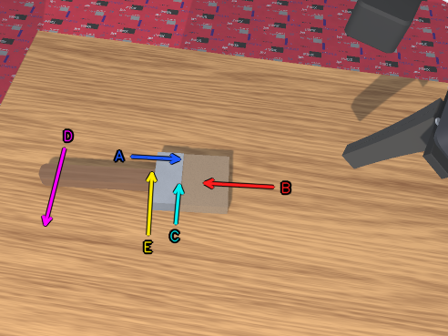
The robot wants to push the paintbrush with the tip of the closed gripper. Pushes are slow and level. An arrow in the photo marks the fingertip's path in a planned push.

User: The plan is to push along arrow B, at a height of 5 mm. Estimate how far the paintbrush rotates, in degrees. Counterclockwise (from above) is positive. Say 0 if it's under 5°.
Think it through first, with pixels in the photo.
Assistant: The push goes from (272, 186) to (205, 183).
In the photo, it goes mostly left.
The center of mass is at (158, 180).
The push's line passes through the center of mass.
Pushing left, through the center of mass, slides it with almost no turn.
Answer: 0
